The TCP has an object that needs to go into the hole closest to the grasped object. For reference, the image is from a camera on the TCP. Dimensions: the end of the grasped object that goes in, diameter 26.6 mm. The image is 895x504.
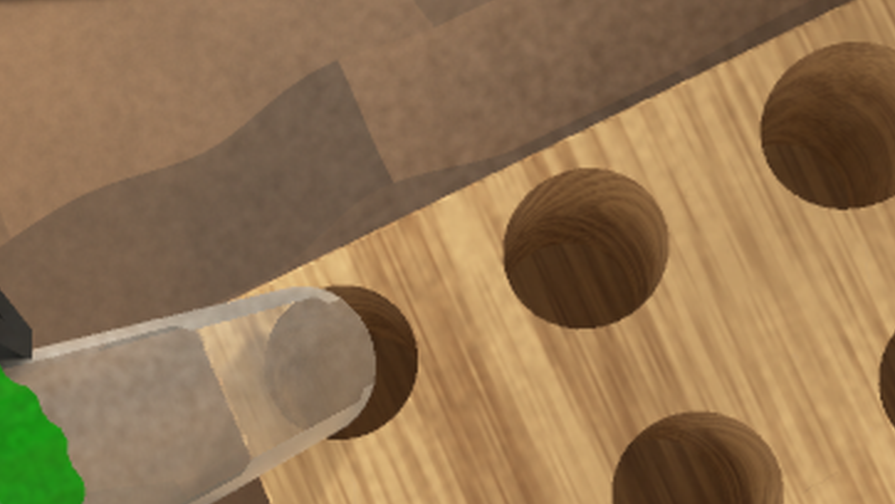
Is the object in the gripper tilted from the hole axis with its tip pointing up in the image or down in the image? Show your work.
Tip at (305, 362)
50 mm back along its center line: (174, 415)
If it were straight, that would be at (251, 302)
The difference has a component of 105.5 px down in the image
At about 7.28 px/mm, that's 105.5 / 7.28 = 14.5 mm
Its rear end leans asin(14.5 / 50) = 17° that way, so its tip points up in the image
=> Up

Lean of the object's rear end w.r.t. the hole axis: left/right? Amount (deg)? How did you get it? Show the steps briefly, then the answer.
Tip at (305, 362)
50 mm back along its center line: (174, 415)
If it were straight, that would be at (251, 302)
The difference has a component of 82.7 px left
At about 7.11 px/mm, that's 82.7 / 7.11 = 11.6 mm
Its rear end leans asin(11.6 / 50) = 13° that way, so its tip points right
=> Left, 13°

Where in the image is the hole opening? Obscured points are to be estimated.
(340, 362)

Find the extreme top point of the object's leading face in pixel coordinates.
(298, 293)

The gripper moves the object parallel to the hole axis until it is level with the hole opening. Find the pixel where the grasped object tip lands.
(310, 368)

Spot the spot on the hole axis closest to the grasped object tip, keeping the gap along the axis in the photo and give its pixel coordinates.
(336, 357)

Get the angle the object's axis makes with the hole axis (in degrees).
22°
